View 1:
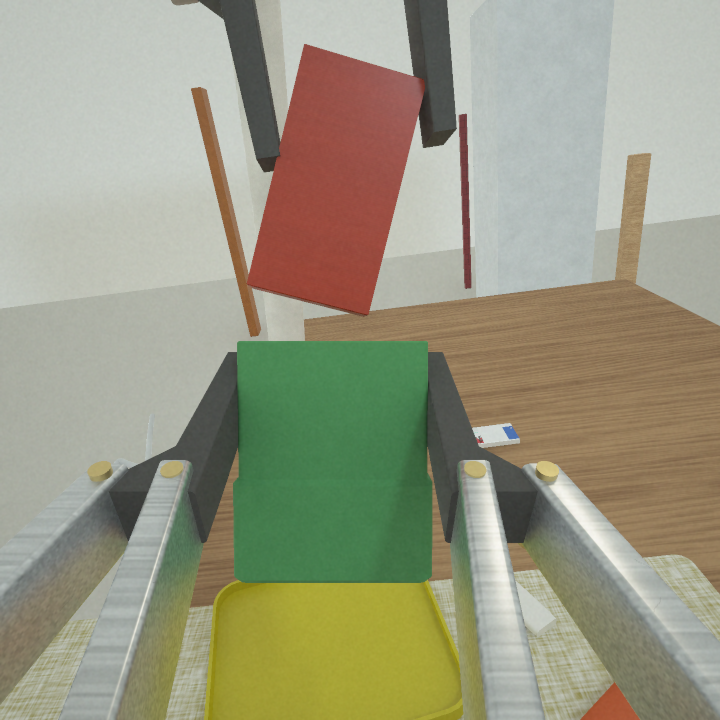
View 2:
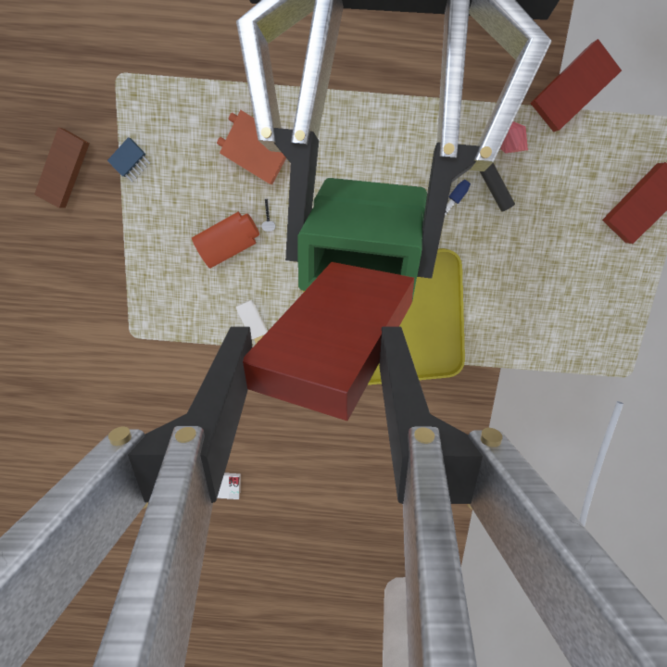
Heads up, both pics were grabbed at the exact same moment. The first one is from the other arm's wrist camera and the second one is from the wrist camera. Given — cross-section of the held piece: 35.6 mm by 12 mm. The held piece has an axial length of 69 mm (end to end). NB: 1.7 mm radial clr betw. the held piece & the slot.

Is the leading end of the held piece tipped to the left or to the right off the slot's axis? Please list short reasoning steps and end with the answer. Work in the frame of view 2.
Leading end at (371,282)
50 mm back along its center line: (319,354)
If it were straight, that would be at (354,361)
The difference has a component of 36.4 px to the left
At about 3.04 px/mm, that's 36.4 / 3.04 = 12.0 mm
Its rear end leans asin(12.0 / 50) = 14° that way, so its leading end points to the right
Final answer: Right
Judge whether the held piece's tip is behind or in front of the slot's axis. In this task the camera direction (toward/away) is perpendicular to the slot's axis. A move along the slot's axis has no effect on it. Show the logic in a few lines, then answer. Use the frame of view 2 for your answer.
View 2: leading end at (371,282), slot at (356,270)
View 1: leading end at (308,301), slot at (335,340)
Let g be the gap along the axis, d the offset away from view 2's camera, and s the offset to the right in view 2
s ≈ 7.4 mm
In view 2 it looks 3.2 mm out along the axis: 0.51 g + 0.86 d - 0.03 s = 3.2
In view 1 it looks 11.6 mm out along the axis: 1.0 g = 11.6
Solving: g = 11.6 mm, d = -2.9 mm
Final answer: In front
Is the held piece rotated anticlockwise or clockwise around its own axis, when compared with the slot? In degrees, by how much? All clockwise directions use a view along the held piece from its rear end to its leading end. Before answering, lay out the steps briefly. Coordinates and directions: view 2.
Across its leading end, its midline runs from (332,274) to (413,290)
Matched to the slot, that would run from (332,271) to (412,293)
So it's rolled about 4° anticlockwise
Final answer: Anticlockwise, 4°
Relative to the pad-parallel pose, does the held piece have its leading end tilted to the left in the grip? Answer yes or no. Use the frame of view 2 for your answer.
No
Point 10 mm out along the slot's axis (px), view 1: (334,307)
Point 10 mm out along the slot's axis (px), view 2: (353,281)
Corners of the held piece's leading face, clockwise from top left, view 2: (331,261), (414,277), (412,302), (332,286)
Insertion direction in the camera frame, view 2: [0.17, -0.61, 0.77]
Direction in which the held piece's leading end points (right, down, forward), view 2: [0.41, -0.56, 0.72]
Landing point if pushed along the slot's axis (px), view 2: (374,268)
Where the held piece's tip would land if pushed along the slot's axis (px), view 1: (308,340)
